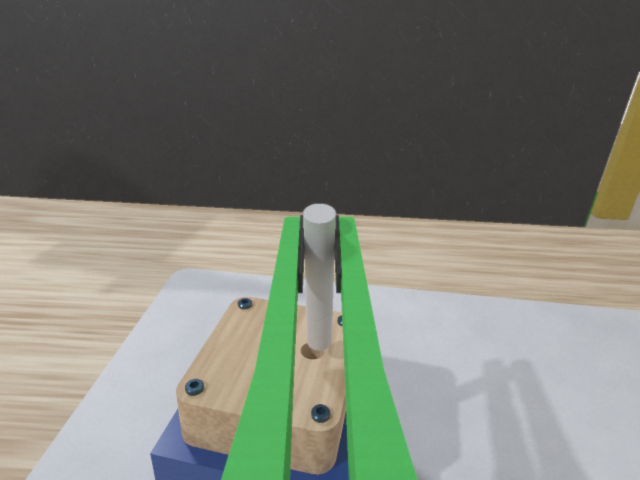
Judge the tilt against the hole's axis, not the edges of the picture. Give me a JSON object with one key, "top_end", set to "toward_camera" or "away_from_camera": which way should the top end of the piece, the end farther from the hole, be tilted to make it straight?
{"top_end": "away_from_camera"}
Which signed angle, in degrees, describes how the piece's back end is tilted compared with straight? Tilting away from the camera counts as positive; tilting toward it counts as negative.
-11.7°
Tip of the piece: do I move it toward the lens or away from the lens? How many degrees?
Toward the lens, 11.7°
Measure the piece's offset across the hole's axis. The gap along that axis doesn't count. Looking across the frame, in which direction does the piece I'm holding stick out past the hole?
To the right.
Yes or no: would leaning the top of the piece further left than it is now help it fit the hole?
no
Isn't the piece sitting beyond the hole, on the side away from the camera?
No
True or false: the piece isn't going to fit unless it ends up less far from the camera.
False
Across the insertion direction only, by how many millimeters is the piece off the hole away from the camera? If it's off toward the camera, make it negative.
-4.1 mm
